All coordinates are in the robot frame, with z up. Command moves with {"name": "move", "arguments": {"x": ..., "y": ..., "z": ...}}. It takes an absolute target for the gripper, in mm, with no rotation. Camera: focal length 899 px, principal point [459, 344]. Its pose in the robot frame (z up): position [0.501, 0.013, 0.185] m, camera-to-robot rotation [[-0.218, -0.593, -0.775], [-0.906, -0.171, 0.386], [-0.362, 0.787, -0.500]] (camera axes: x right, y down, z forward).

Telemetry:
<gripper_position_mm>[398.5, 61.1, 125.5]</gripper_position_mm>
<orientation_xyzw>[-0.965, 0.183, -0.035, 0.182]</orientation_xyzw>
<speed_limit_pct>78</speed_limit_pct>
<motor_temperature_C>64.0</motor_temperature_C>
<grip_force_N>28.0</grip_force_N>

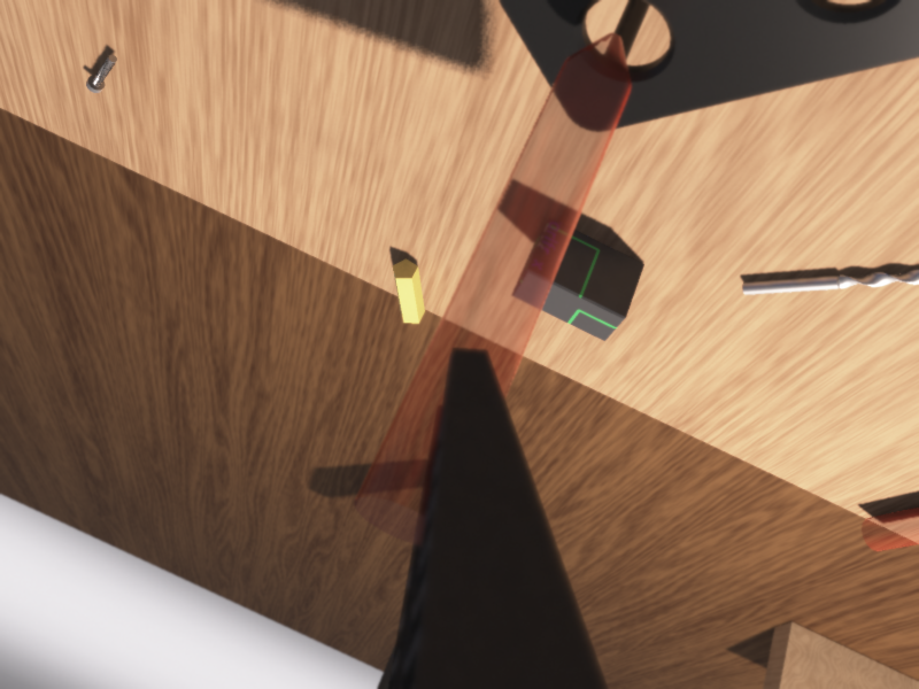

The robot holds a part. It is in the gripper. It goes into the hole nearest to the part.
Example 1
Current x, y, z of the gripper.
[398.5, 61.1, 125.5]
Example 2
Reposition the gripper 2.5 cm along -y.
{"name": "move", "arguments": {"x": 398.5, "y": 36.1, "z": 125.5}}
